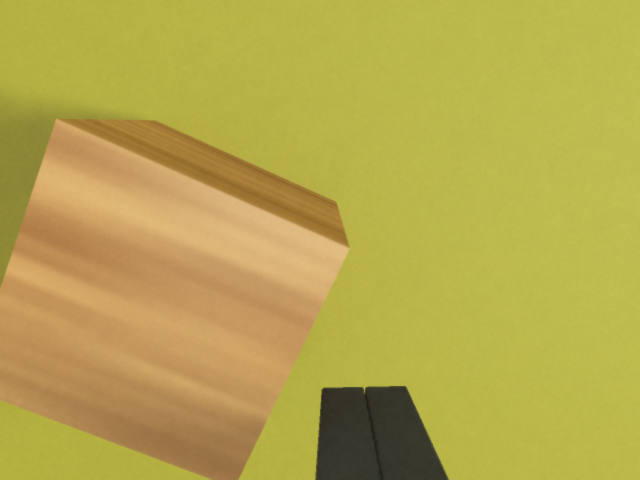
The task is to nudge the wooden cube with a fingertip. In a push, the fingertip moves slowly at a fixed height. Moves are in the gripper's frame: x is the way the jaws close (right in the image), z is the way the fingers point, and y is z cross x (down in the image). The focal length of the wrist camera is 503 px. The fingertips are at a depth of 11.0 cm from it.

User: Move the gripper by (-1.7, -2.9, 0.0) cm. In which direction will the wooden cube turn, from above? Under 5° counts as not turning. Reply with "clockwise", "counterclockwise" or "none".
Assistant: counterclockwise

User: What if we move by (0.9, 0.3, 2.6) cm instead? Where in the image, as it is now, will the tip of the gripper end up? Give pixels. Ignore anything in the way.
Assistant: (387, 361)

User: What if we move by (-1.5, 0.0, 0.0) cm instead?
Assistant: (297, 407)
